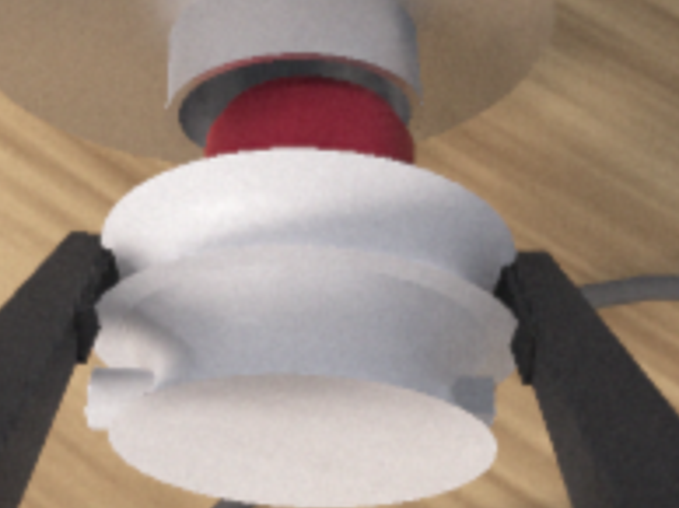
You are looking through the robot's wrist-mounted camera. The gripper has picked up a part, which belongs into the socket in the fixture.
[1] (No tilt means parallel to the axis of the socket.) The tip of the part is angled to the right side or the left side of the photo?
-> It is angled to the right side.
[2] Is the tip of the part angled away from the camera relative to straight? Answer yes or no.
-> yes
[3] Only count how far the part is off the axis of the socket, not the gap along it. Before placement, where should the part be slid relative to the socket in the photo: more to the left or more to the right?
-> It should be slid more to the left.
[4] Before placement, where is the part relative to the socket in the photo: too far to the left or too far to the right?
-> It's too far to the right.
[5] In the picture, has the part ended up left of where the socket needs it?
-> No
